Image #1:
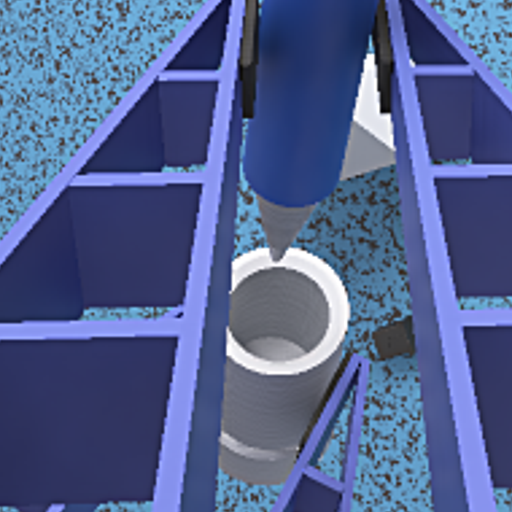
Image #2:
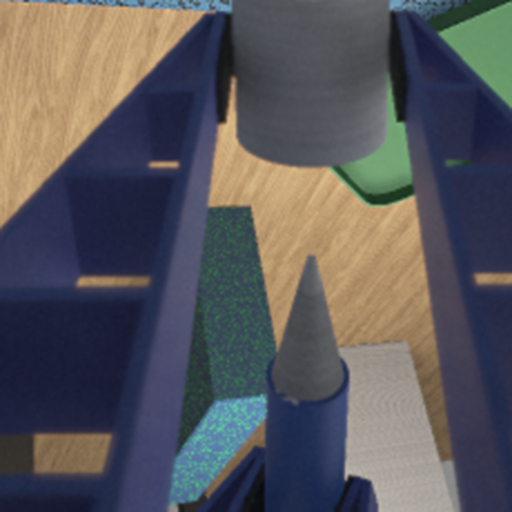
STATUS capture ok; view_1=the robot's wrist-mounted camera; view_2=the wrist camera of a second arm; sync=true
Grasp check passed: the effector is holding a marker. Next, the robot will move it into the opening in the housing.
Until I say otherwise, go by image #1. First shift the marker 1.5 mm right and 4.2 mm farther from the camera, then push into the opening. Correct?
No. Tilt the marker's back end 2° left, pivoting on its leading end. Then make that move, and push it straight in.
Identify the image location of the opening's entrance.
(279, 307)
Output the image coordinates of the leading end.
(276, 259)
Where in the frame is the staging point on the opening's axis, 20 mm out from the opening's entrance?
(286, 242)
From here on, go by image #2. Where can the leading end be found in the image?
(311, 257)
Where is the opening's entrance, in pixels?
(311, 130)
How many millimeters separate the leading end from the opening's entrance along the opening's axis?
21.4 mm
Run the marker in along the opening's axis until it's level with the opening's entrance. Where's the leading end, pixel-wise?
(310, 143)
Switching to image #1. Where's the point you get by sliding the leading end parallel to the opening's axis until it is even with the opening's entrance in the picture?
(268, 328)
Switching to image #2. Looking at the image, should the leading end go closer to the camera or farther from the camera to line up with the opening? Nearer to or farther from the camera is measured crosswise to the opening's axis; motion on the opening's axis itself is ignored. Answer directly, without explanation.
Farther
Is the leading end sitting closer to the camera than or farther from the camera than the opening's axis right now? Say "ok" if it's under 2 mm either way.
Closer
